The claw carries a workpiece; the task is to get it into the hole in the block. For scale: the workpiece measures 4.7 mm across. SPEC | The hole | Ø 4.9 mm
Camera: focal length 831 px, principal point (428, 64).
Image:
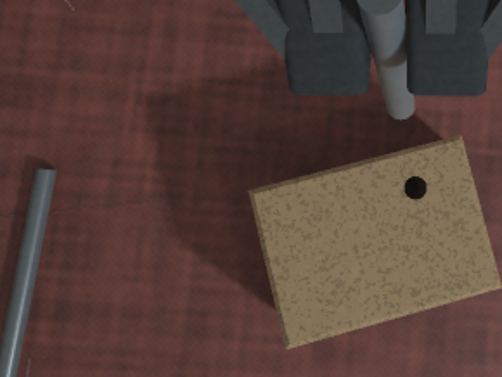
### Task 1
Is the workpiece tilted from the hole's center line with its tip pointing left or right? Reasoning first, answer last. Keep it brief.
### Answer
Tip at (400, 105)
50 mm back along its center line: (382, 10)
If it were straight, that would be at (424, 60)
The difference has a component of 41.9 px left
At about 9.42 px/mm, that's 41.9 / 9.42 = 4.4 mm
Its back end leans asin(4.4 / 50) = 5° that way, so its tip points right
Answer: right
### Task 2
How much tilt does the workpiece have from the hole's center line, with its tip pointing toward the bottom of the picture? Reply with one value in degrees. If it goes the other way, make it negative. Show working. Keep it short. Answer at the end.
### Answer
Tip at (400, 105)
50 mm back along its center line: (382, 10)
If it were straight, that would be at (424, 60)
The difference has a component of 50.2 px toward the top of the picture
At about 9.27 px/mm, that's 50.2 / 9.27 = 5.4 mm
Its back end leans asin(5.4 / 50) = 6° that way, so its tip points toward the bottom of the picture
Answer: 6
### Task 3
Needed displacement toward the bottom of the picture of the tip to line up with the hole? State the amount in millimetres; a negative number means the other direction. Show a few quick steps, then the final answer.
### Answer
Tip at (400, 105), hole at (415, 187)
Gap along the axis ≈ 41.8 mm
Pushed straight in, it lands at (391, 124)
Its miss has a component of 63.3 px toward the top of the picture
Scale that way ≈ 4.71 px/mm
Offset = 63.3 / 4.71 = 13.4 mm
Answer: 13.4
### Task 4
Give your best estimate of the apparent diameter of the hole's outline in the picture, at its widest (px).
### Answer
23
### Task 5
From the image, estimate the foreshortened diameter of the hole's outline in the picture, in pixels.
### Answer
23
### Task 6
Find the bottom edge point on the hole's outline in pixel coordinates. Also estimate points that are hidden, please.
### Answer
(415, 199)
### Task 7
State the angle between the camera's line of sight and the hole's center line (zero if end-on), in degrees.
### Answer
4
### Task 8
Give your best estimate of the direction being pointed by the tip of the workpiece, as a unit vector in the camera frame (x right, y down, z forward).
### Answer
[0.01, 0.25, 0.97]
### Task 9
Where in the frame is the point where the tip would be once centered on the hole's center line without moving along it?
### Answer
(432, 188)
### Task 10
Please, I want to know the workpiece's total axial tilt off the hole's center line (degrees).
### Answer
8
